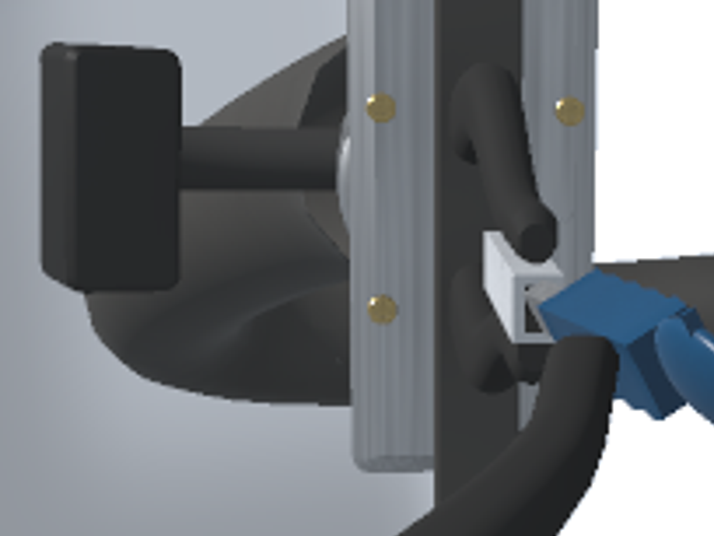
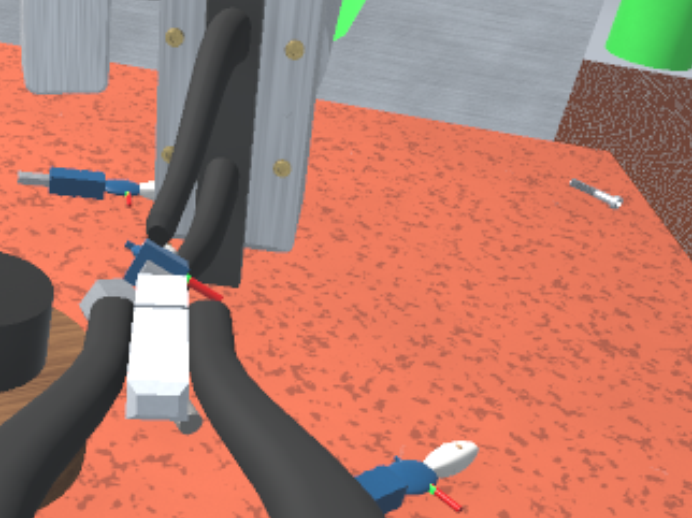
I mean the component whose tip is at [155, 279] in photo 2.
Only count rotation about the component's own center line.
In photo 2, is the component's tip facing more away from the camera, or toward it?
Toward

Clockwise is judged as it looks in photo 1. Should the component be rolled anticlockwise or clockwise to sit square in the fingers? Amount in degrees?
Clockwise, 29°

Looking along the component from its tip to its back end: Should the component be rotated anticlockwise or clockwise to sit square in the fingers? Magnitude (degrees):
Anticlockwise, 29°

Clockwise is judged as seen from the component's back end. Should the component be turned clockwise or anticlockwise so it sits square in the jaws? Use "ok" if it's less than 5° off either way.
Clockwise
